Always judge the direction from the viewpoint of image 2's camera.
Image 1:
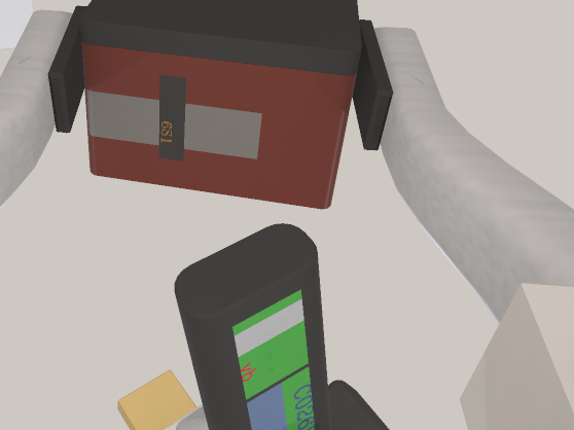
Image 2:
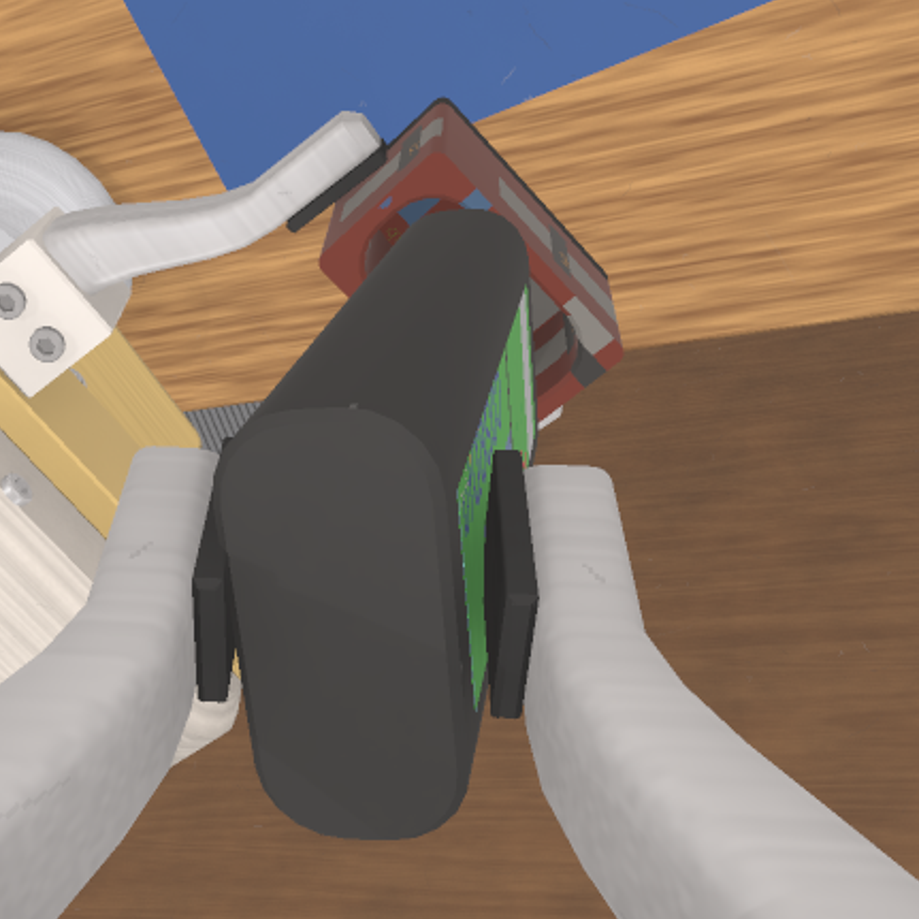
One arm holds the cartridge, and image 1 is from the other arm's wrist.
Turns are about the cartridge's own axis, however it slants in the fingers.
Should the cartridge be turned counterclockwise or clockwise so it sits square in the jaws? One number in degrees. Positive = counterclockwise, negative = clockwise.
-9
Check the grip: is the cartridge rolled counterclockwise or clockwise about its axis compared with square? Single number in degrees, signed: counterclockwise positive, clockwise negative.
9
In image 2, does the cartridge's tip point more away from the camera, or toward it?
away
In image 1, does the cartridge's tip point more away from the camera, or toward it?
toward
